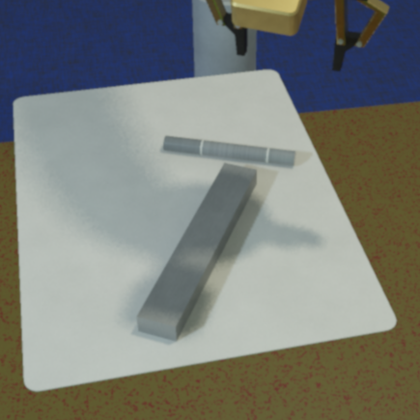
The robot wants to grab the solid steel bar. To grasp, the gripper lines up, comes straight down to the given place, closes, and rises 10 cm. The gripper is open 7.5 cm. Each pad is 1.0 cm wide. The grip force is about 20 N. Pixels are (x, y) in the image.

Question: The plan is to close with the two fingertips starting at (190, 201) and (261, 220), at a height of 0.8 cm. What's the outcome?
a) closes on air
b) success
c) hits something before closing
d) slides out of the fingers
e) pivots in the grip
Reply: e
